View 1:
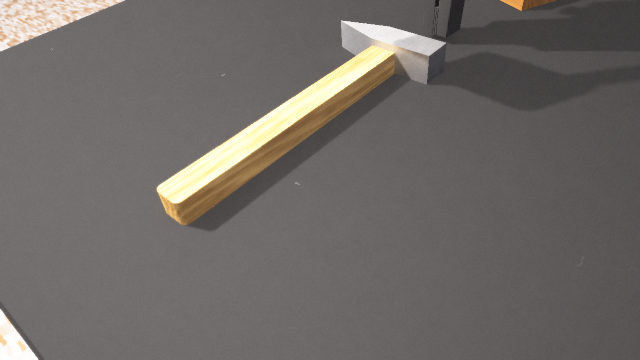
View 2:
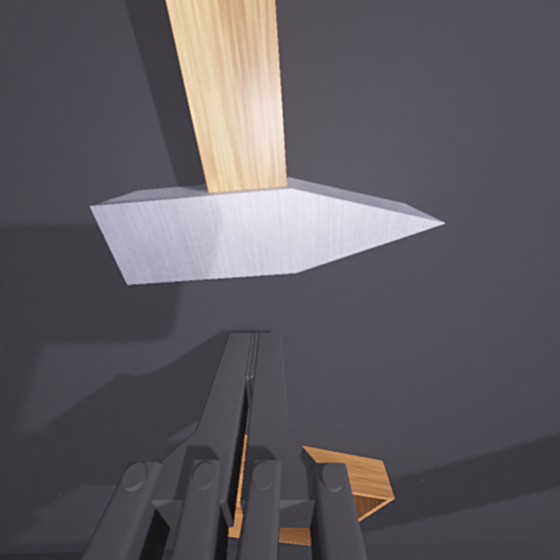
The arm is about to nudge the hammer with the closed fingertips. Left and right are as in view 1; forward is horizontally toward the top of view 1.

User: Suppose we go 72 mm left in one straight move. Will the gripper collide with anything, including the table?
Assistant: Yes
